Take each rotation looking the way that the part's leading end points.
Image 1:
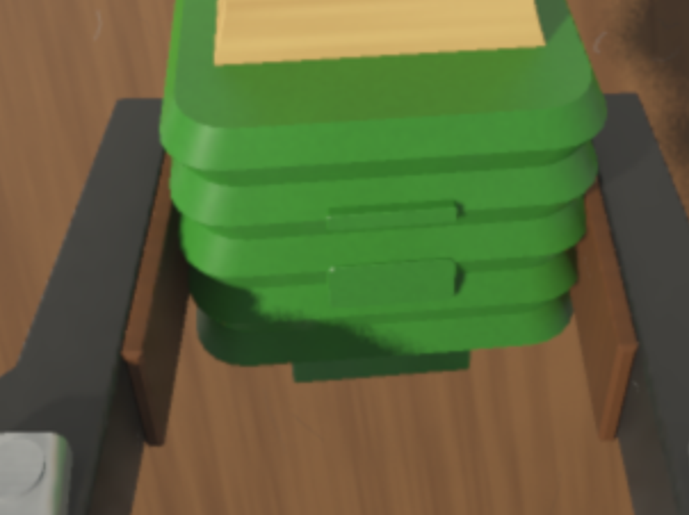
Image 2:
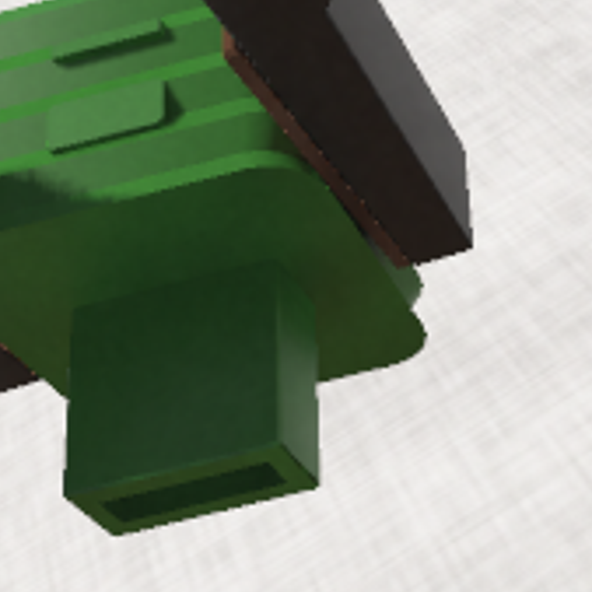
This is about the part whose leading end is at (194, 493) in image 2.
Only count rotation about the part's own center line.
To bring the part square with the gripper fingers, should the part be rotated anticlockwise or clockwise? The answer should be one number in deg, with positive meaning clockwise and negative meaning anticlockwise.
+4.3

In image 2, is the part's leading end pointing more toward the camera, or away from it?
toward

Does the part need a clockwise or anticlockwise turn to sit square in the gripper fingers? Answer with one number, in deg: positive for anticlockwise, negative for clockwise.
-4.3
